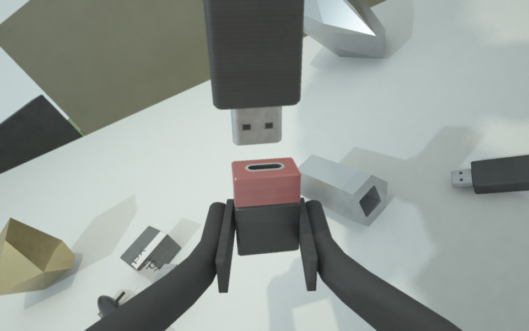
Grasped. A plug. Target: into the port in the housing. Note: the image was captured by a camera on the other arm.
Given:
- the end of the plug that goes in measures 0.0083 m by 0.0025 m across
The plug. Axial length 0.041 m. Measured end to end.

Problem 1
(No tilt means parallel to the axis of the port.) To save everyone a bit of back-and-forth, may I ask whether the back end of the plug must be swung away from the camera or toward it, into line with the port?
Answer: Away
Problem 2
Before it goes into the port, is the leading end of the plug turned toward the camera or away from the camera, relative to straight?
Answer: away
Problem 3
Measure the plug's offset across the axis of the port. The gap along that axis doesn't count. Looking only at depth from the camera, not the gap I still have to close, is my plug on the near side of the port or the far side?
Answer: It's on the near side.
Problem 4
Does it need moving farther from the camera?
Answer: Yes.
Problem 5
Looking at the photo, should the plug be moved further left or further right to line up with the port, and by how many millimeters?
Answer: Further right, 1 mm
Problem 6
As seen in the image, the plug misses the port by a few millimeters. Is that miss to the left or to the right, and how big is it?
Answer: To the left, 1 mm
